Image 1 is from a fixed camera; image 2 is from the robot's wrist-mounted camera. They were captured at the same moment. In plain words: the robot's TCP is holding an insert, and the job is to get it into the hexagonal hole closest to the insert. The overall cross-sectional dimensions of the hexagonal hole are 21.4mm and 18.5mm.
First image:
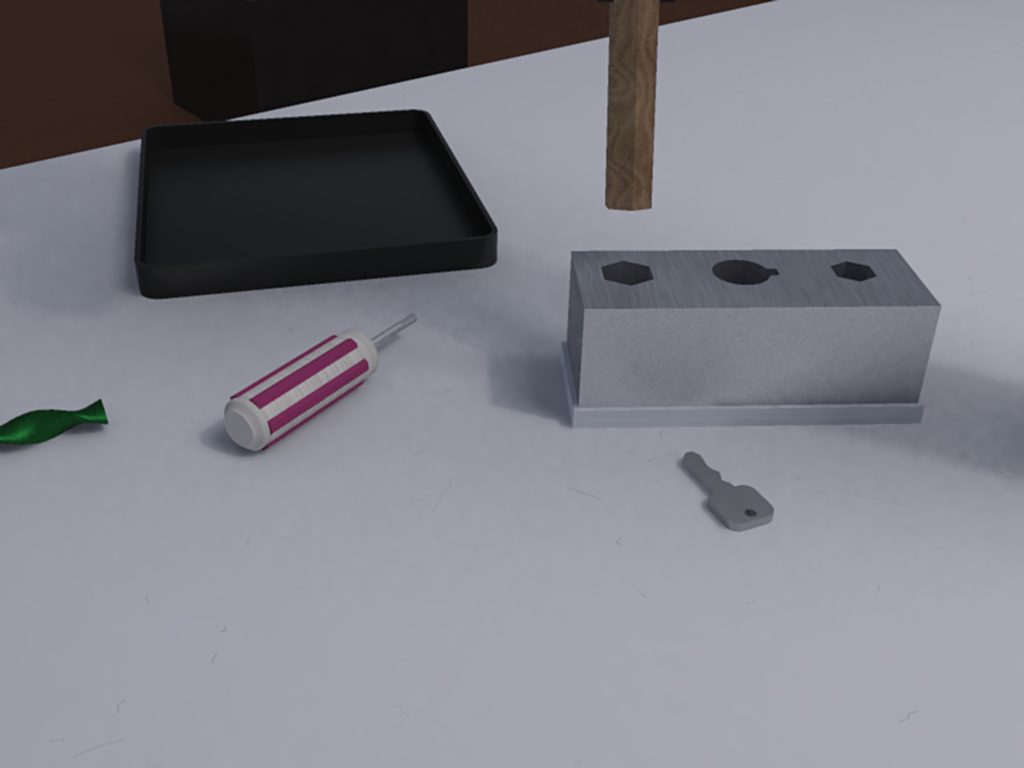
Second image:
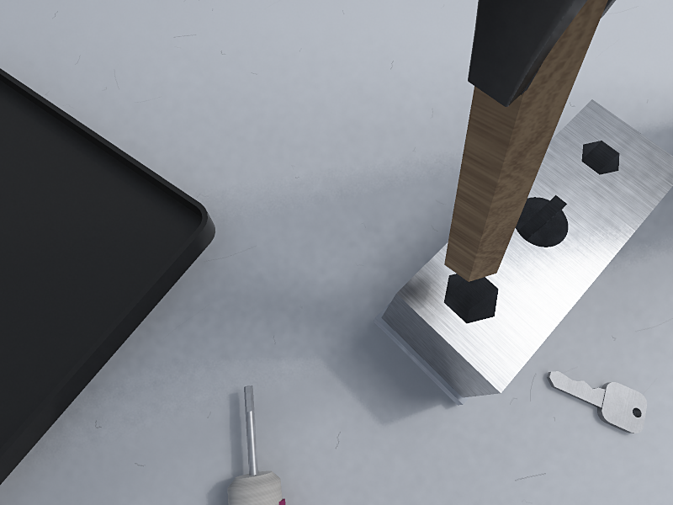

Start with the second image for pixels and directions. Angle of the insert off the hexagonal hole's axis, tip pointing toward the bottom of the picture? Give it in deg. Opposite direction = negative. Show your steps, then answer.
Tip at (471, 256)
50 mm back along its center line: (503, 143)
If it were straight, that would be at (551, 172)
The difference has a component of 33.2 px toward the top of the picture
At about 4.08 px/mm, that's 33.2 / 4.08 = 8.1 mm
Its rear end leans asin(8.1 / 50) = 9° that way, so its tip points toward the bottom of the picture
Answer: 9
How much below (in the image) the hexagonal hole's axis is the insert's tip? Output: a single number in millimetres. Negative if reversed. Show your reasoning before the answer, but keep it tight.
Tip at (471, 256), hexagonal hole at (471, 295)
Gap along the axis ≈ 22.5 mm
Pushed straight in, it lands at (451, 277)
Its miss has a component of 17.9 px toward the top of the picture
Scale that way ≈ 2.65 px/mm
Offset = 17.9 / 2.65 = 6.8 mm
Answer: -6.8
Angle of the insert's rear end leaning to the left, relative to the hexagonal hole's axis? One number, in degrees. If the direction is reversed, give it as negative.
10
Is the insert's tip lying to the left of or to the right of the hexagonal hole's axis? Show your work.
Tip at (471, 256), hexagonal hole at (471, 295)
Gap along the axis ≈ 22.5 mm
Pushed straight in, it lands at (451, 277)
Its miss has a component of 17.9 px to the left
Scale that way ≈ 2.71 px/mm
Offset = 17.9 / 2.71 = 6.6 mm
Answer: Left
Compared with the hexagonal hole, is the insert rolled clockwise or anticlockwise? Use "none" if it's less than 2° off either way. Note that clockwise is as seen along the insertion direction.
none
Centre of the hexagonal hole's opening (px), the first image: (627, 272)
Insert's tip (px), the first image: (628, 206)
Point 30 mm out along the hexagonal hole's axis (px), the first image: (633, 197)
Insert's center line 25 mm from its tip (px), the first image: (630, 138)
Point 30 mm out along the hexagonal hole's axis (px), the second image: (504, 269)
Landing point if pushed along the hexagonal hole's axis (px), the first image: (623, 261)
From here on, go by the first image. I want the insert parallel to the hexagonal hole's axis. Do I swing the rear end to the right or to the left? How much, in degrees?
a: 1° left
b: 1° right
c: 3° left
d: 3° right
d
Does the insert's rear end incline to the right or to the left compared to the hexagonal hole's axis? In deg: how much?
3° left
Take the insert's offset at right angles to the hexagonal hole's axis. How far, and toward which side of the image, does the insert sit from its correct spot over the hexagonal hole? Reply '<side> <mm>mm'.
left 1.6mm
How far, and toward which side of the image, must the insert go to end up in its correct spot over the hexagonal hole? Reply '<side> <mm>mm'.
right 1.6mm
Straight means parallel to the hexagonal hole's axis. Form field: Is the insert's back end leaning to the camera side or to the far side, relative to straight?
The back end leans 13° to the far side.
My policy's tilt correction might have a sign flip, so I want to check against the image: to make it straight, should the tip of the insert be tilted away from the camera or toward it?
The tip should be tilted away from the camera.
